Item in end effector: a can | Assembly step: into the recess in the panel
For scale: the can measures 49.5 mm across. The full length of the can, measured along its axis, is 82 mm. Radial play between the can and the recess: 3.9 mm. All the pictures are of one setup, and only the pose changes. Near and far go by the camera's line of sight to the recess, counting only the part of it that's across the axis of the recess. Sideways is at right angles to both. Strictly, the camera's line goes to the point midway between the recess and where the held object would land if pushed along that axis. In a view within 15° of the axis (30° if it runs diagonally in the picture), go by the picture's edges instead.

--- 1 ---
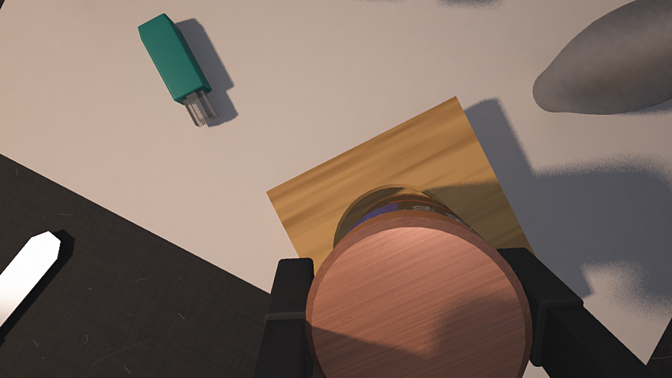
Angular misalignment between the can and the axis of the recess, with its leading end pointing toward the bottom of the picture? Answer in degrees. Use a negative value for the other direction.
-2
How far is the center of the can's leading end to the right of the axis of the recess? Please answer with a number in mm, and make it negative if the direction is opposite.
1
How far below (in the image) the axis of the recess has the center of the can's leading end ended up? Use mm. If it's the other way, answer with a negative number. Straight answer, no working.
-2
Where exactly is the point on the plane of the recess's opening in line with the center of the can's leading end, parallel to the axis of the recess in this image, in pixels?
x=401, y=245
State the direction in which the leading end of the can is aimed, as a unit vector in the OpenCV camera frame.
[0.16, -0.05, 0.98]

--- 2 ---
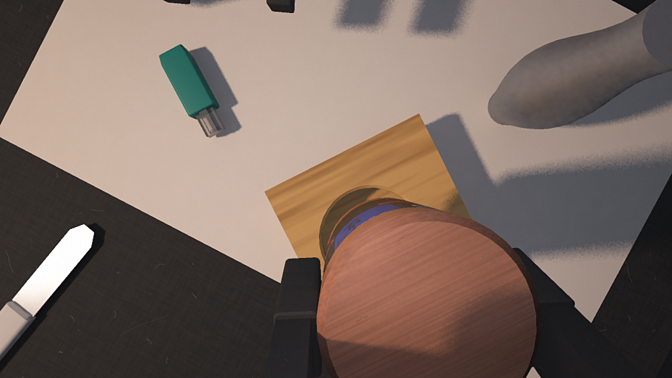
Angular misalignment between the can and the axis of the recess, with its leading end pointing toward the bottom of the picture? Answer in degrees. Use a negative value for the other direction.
0
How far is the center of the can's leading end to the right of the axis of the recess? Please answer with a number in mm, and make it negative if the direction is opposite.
0
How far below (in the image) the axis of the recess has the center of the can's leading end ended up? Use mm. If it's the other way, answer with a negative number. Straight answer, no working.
-1
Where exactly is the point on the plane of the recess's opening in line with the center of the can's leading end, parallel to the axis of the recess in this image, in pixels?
x=372, y=236
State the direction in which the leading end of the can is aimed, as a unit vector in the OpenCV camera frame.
[0.00, -0.02, 1.00]

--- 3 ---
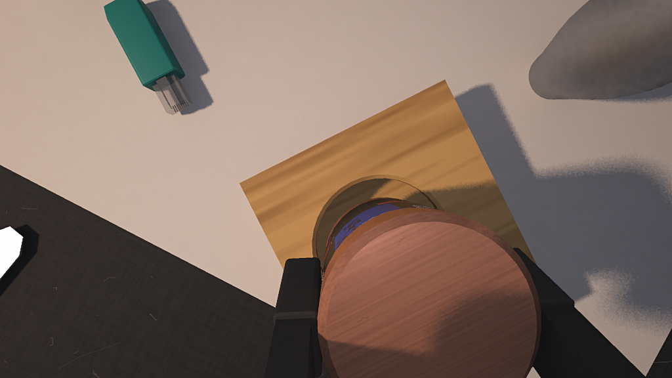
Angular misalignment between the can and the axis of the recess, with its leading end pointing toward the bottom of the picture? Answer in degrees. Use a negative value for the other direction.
0
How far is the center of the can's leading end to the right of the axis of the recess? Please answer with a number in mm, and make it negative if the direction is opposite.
0
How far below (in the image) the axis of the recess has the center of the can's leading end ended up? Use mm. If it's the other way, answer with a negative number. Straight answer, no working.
4
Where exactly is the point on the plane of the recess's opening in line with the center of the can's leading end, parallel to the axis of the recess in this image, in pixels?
x=383, y=254
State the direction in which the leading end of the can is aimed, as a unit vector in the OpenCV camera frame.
[-0.01, -0.02, 1.00]

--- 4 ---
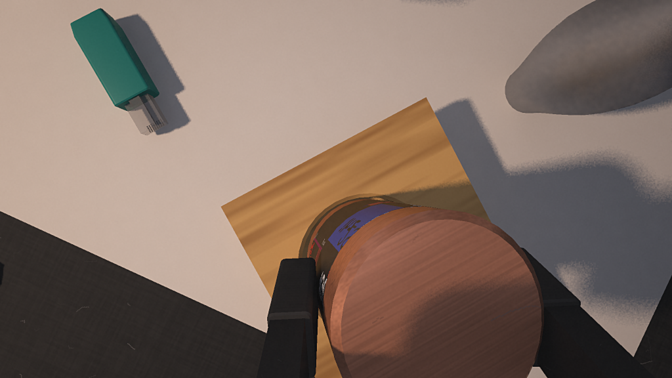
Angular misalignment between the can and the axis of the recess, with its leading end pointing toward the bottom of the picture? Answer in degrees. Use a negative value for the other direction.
0
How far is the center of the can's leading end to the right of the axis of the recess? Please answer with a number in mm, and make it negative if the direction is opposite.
-2
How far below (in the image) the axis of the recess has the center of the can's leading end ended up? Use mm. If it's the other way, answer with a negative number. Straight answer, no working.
-3
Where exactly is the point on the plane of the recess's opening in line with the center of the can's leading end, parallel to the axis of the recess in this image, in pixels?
x=364, y=256
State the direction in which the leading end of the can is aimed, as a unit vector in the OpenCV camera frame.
[-0.14, -0.01, 0.99]

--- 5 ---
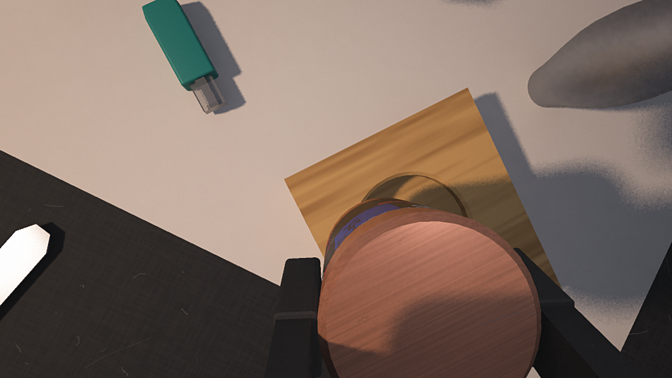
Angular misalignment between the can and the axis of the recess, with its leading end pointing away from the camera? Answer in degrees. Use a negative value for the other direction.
6
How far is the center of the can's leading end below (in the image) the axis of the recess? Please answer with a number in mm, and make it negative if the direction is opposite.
14
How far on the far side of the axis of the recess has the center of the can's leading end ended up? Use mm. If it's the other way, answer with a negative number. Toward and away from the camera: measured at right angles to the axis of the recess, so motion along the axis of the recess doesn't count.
-14
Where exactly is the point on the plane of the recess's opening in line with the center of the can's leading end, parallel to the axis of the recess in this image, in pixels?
x=374, y=248
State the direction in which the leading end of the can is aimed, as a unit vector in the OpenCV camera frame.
[-0.01, -0.02, 1.00]

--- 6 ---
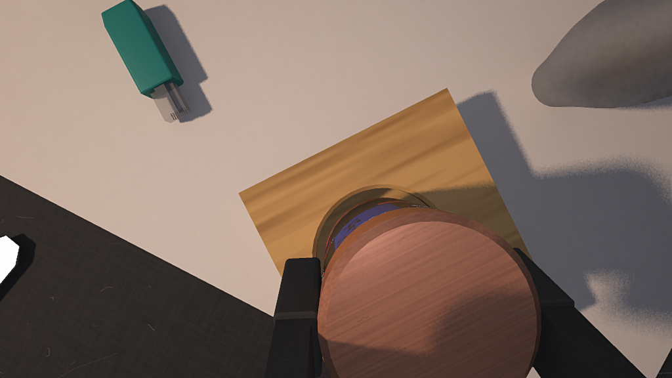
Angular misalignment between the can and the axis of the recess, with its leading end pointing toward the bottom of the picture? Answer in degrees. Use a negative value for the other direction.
0
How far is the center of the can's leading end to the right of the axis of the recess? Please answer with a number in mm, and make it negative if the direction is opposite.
0
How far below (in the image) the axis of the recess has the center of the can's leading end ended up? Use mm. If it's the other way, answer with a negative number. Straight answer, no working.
0
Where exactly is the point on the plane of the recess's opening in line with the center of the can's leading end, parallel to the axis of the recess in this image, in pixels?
x=383, y=255
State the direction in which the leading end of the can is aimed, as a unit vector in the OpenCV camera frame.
[-0.01, -0.02, 1.00]
